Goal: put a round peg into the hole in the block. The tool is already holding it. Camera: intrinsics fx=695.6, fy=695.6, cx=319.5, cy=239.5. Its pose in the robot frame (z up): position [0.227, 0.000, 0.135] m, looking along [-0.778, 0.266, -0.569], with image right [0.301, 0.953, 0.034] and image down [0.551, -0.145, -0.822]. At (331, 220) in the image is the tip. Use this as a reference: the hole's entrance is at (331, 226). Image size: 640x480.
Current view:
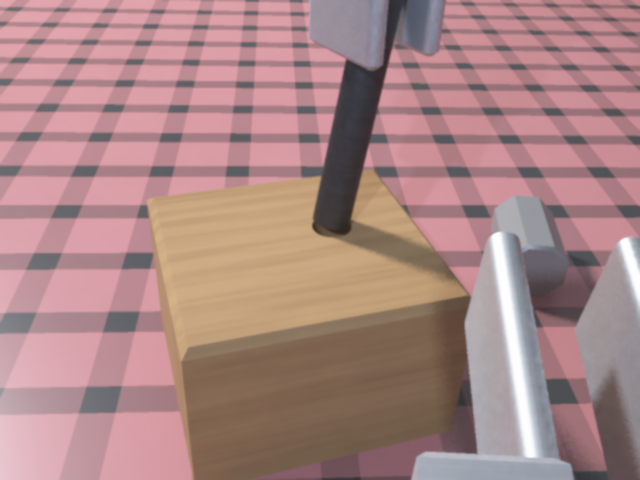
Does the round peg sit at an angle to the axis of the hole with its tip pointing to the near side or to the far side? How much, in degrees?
6° to the near side

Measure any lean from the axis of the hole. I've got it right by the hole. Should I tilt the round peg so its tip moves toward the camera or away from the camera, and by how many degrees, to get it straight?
Tip away from the camera, 6°

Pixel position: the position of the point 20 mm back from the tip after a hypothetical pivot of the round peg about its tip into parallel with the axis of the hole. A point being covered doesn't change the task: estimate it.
(335, 146)

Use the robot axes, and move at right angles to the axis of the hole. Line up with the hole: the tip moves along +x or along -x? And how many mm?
1.0 mm +x

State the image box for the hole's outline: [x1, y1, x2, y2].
[311, 215, 351, 237]

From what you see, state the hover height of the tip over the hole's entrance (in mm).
1.0

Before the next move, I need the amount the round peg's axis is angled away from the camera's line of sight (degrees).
63

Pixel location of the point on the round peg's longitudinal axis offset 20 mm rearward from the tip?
(348, 144)

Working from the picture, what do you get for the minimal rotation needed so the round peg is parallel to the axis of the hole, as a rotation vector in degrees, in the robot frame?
[10, 3, 0]

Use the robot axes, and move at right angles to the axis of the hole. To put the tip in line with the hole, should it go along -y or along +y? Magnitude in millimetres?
0.1 mm -y

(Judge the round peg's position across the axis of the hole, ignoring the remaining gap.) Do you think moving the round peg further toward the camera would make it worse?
No

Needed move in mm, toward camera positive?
1.0 mm

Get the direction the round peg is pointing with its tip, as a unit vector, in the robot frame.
[0.04, -0.18, -0.98]
